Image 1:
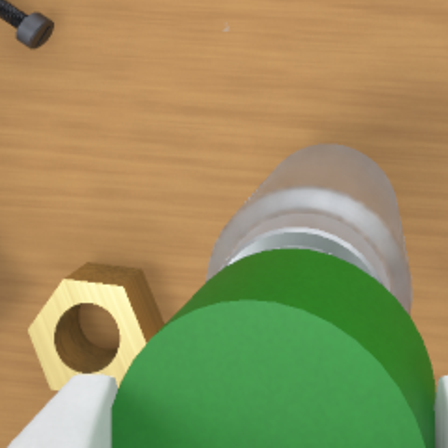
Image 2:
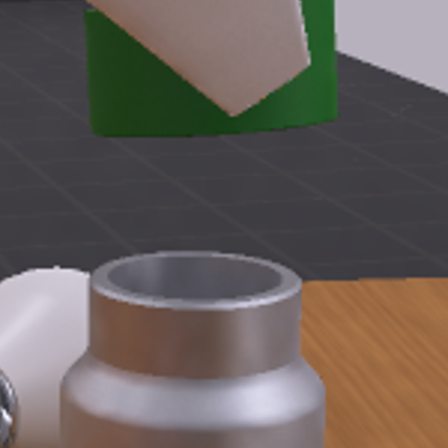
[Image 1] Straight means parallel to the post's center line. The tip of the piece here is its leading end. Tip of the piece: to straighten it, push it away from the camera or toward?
Away

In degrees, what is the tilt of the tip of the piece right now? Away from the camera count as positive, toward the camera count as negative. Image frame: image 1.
-4.2°

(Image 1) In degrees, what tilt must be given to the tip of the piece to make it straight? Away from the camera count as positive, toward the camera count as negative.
+4.2°

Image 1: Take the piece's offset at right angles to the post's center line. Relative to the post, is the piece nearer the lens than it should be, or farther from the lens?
Nearer

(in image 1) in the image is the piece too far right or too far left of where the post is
too far right

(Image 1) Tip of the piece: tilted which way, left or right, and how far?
6.0° to the right

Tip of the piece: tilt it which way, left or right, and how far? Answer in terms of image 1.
6.0° to the left
